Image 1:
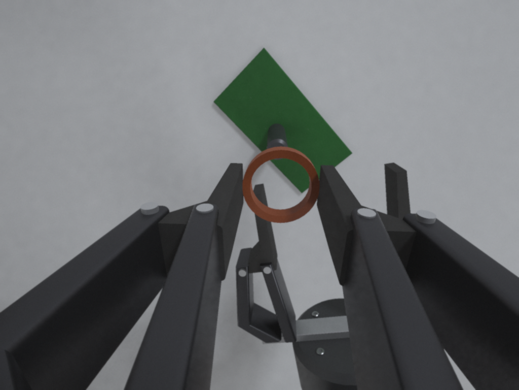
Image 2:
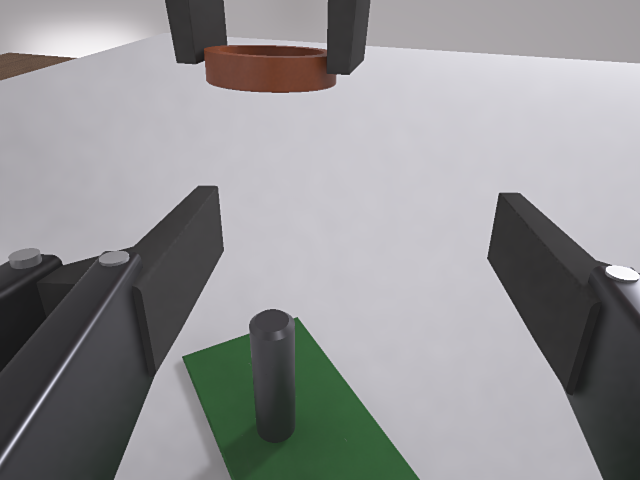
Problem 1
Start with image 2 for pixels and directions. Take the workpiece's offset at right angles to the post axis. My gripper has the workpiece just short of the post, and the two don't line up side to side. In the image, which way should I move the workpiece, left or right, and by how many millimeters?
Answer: Left, 2.4 mm
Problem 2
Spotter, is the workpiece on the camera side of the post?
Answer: No
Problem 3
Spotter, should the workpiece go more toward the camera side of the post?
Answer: Yes
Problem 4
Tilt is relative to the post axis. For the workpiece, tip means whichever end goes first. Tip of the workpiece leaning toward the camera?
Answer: Yes
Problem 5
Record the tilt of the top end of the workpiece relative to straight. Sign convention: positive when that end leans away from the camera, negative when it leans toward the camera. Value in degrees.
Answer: 5.1°
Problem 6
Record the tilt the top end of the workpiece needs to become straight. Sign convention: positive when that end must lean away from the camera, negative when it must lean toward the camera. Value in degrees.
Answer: -5.1°
